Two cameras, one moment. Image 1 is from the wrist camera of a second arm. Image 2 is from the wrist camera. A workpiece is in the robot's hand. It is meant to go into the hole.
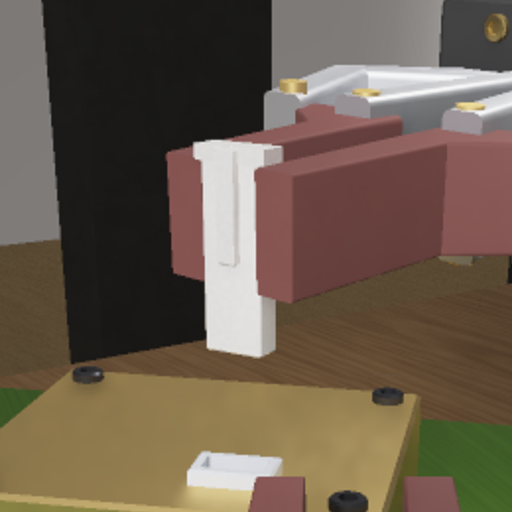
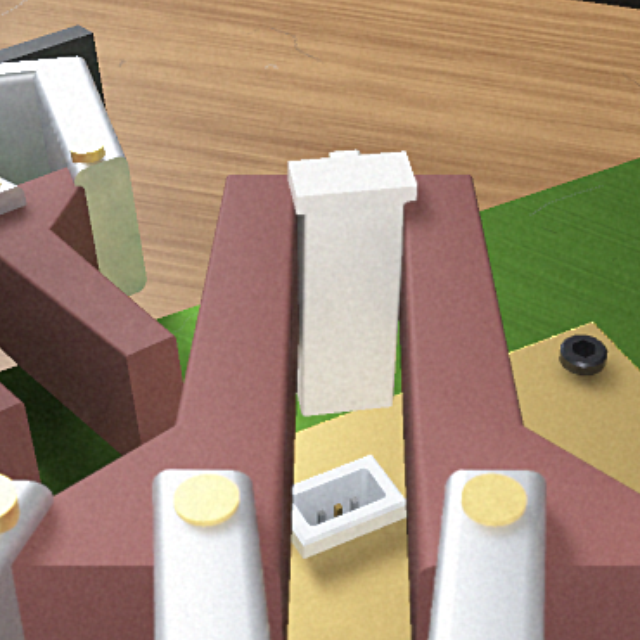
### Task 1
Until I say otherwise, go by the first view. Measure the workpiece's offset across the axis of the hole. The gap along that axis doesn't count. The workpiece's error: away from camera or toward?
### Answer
Away from the camera.
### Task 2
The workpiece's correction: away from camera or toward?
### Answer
Toward the camera.
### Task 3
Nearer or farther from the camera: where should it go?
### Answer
nearer
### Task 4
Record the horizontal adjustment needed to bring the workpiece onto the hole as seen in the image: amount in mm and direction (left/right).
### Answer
1.1 mm left
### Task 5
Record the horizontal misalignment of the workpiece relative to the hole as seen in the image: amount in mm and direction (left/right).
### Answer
1.1 mm right
